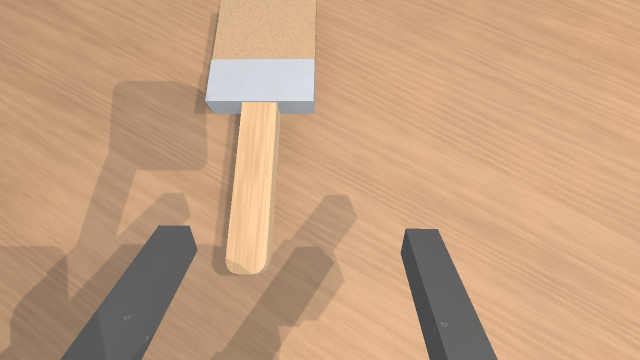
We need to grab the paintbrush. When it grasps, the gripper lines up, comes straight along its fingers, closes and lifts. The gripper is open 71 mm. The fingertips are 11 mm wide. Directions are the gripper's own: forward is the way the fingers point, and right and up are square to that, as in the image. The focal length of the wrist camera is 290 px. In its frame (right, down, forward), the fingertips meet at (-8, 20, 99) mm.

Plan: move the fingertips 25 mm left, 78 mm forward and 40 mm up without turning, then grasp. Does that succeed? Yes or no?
No
